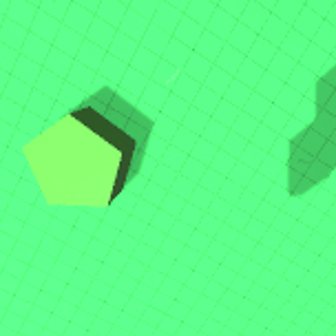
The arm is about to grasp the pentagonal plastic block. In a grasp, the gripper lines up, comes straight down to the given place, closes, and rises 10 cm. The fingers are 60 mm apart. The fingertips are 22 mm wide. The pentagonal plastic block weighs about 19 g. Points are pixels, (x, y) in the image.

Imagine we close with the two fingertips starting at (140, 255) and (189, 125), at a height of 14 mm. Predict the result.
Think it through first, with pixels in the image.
Way in: clear.
Between the pads: nothing. They close 7 mm to the side of it.
Answer: The fingers miss it, and close on air.
